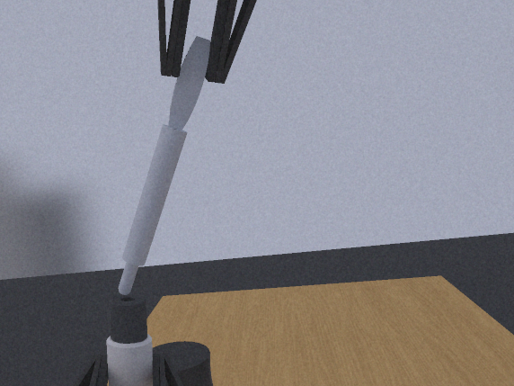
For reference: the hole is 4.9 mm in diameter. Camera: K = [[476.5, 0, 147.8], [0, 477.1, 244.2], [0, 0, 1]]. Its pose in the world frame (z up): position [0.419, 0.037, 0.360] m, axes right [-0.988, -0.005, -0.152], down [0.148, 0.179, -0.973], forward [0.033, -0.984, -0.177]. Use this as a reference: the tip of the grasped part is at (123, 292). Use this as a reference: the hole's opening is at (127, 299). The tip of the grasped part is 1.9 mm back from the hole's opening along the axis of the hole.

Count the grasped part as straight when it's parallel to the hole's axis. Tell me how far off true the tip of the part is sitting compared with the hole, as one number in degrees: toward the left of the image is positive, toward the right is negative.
18°
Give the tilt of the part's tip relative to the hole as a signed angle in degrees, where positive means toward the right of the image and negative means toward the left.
-18°
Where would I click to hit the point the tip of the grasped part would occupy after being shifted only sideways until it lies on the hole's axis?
(127, 294)
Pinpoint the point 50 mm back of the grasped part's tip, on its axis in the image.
(167, 152)
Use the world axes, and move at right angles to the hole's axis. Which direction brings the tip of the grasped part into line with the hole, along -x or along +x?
-x
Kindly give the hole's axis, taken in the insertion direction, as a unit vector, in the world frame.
[0.12, 0.02, -0.99]
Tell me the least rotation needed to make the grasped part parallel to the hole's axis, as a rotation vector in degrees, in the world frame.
[9, 19, 1]
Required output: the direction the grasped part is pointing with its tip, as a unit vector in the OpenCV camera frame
[-0.29, 0.91, 0.31]
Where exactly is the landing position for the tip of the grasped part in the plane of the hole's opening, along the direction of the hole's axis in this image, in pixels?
(123, 298)
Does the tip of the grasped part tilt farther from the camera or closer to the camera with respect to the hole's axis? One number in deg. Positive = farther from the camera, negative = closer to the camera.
11
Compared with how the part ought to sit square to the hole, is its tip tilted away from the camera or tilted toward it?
Away from the camera
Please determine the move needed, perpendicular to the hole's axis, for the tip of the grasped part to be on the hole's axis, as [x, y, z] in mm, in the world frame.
[-1.4, 1.7, -0.1]
